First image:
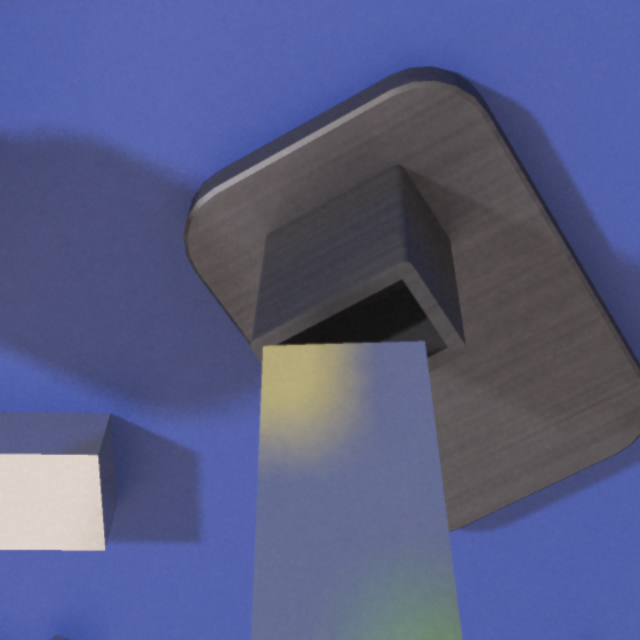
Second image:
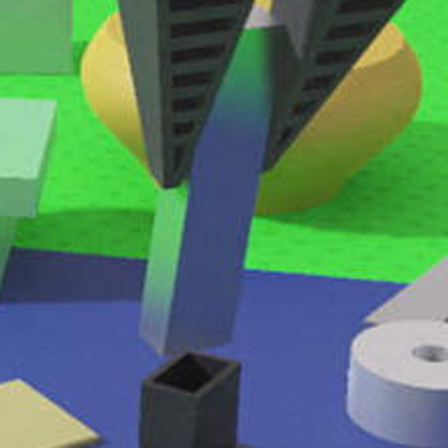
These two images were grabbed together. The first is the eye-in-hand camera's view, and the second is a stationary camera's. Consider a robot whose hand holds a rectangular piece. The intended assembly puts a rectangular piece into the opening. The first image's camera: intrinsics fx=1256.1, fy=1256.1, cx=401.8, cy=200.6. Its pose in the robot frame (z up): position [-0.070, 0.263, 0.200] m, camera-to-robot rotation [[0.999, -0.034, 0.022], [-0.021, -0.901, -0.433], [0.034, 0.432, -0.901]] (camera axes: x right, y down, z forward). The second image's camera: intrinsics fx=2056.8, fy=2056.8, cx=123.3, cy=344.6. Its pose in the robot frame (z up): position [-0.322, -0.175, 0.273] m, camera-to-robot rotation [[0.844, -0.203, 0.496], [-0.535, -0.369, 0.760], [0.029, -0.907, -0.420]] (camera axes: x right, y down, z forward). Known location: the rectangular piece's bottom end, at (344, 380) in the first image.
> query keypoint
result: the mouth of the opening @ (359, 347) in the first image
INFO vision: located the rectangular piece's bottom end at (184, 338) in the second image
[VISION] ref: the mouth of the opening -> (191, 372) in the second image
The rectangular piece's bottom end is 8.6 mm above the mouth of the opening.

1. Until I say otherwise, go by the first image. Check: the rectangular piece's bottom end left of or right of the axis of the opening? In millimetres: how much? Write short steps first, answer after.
Tip at (344, 380), opening at (359, 347)
Gap along the axis ≈ 8.6 mm
Pushed straight in, it lands at (345, 341)
Its miss has a component of 13.7 px left
Scale that way ≈ 8.03 px/mm
Offset = 13.7 / 8.03 = 1.7 mm
Answer: left, 1.7 mm
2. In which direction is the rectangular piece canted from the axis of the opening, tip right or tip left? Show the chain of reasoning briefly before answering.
Tip at (344, 380)
30 mm back along its center line: (353, 582)
If it were straight, that would be at (342, 553)
The difference has a component of 10.5 px right
At about 10.26 px/mm, that's 10.5 / 10.26 = 1.0 mm
Its rear end leans asin(1.0 / 30) = 2° that way, so its tip points left
Answer: left
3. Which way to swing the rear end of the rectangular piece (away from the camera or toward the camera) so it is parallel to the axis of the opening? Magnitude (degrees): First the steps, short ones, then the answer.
If it were straight, the rectangular piece would be seen about 34° from end-on
It's seen about 41° from end-on
Its rear end leans 41 - 34 = 7° away from the camera, so its tip points toward the camera
Answer: toward, 7°
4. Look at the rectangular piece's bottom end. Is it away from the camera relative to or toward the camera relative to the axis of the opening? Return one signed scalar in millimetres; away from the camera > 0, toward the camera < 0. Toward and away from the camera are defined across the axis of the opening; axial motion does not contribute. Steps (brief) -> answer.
The first image: tip at (344, 380), opening at (359, 347)
The second image: tip at (184, 338), opening at (191, 372)
Let g be the gap along the axis, d the offset away from the first image's camera, and s the offset to the right in the first image
s ≈ -1.7 mm
In the first image it looks 3.8 mm out along the axis: 0.53 g + 0.85 d + 0.01 s = 3.8
In the second image it looks 7.7 mm out along the axis: 0.9 g - 0.36 d + 0.23 s = 7.7
Solving: g = 8.6 mm, d = -0.9 mm
Answer: -0.9
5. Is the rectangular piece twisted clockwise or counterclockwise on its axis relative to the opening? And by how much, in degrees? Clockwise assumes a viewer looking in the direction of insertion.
clockwise, 30°
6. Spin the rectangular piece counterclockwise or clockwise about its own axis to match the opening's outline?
counterclockwise
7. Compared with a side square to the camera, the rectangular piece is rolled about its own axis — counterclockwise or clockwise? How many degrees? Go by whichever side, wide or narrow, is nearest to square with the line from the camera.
clockwise, 1°
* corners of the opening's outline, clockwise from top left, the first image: (269, 348), (402, 278), (448, 347), (317, 413)
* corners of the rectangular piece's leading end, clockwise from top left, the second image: (137, 333), (205, 320), (231, 343), (162, 357)
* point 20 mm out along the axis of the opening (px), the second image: (195, 293)
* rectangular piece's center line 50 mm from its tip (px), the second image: (216, 142)
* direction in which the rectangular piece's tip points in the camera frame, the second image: [-0.12, 0.86, 0.50]
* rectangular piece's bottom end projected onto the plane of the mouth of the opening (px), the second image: (183, 372)
